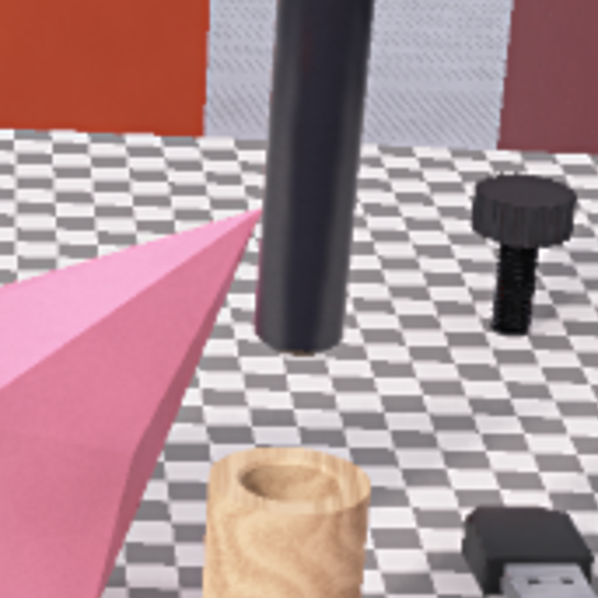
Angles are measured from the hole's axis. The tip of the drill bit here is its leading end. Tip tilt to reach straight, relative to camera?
4.2° toward the camera.

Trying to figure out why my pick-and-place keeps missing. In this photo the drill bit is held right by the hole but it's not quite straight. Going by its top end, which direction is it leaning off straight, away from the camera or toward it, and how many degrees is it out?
Toward the camera, 4.2°

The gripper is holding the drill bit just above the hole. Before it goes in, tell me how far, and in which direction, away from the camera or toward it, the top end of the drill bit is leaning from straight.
4.2 degrees, toward the camera
